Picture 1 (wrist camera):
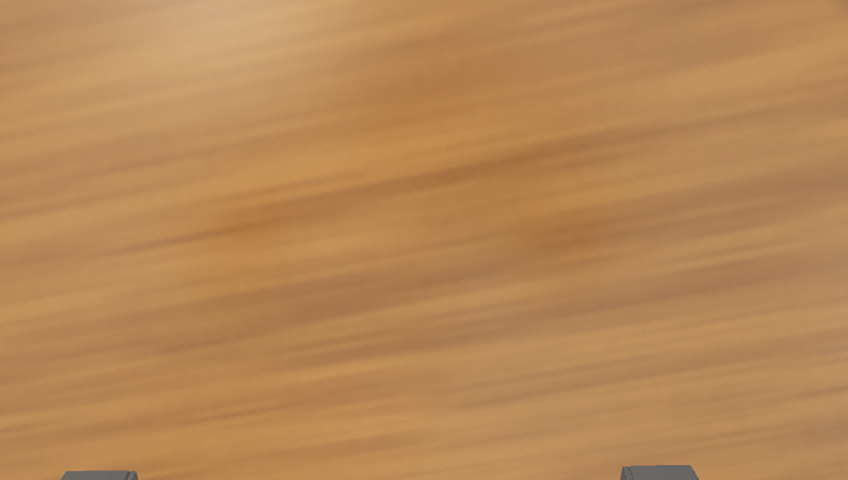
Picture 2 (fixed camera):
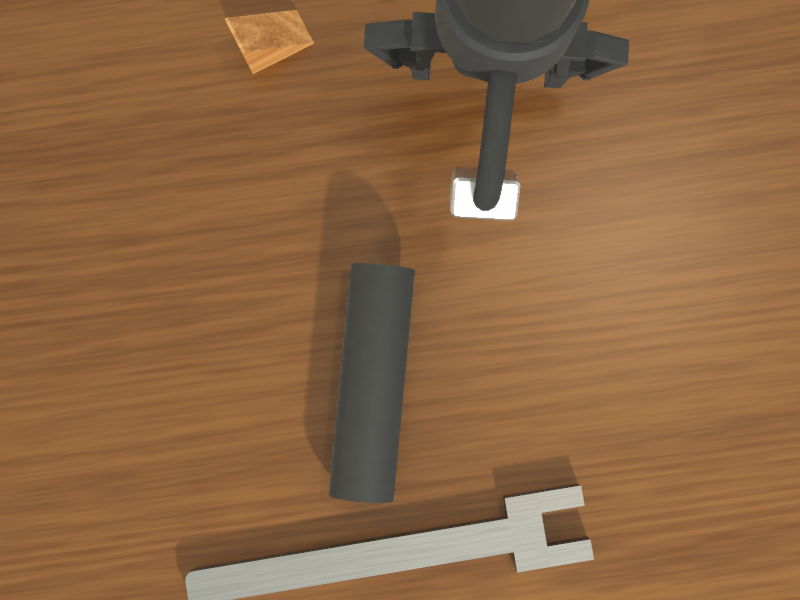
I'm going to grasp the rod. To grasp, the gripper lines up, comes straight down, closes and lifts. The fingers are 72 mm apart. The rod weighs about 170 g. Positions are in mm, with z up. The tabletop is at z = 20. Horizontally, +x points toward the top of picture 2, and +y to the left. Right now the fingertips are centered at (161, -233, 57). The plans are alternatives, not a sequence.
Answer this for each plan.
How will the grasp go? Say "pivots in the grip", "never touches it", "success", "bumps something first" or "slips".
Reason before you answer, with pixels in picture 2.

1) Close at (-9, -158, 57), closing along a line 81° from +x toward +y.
Open fingertips: (310, 337) and (426, 355)
Their height above the table: 37 mm
Way in: clear.
The fingers overlap it by 4 mm from their tips.
They meet a corner or a slope.
That's too steep for friction to hold.
Answer: slips

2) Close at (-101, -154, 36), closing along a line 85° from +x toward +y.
Open fingertips: (305, 487) and (418, 497)
Their height above the table: 16 mm
Way in: clear.
The fingers overlap it by 25 mm from their tips.
Width at the pads: 40 mm
Once gripped, the pads press on it head-on.
Weight: about 170 g
Center of mass: (372, 381), 71 mm horizontally from the middle of where it's gripped
The pads can hold that.
Answer: success
